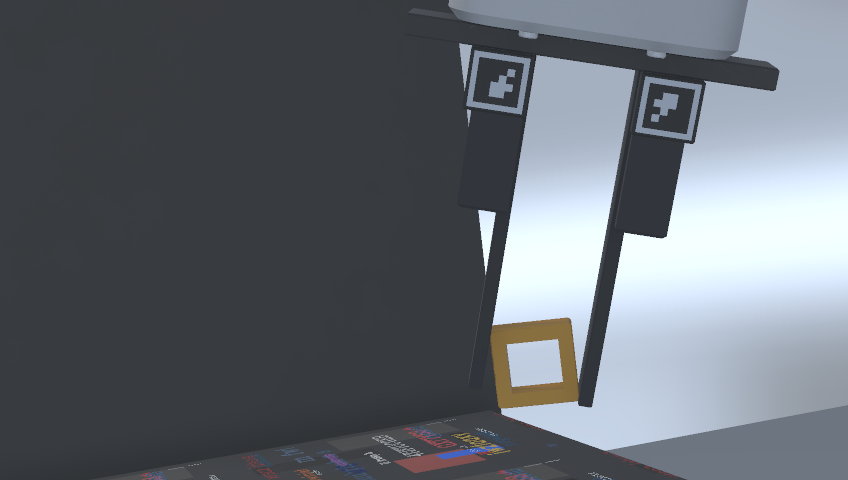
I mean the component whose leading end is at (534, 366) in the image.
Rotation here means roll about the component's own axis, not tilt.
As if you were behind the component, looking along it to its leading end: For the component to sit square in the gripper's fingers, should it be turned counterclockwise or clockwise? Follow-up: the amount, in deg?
counterclockwise, 15.8°
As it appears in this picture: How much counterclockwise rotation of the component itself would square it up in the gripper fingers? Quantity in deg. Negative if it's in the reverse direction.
-15.8
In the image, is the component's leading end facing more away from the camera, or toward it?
toward
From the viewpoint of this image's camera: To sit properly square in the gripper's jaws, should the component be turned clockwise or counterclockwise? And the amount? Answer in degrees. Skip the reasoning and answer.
clockwise, 15.8°
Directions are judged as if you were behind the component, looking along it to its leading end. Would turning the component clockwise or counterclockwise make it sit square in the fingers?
counterclockwise
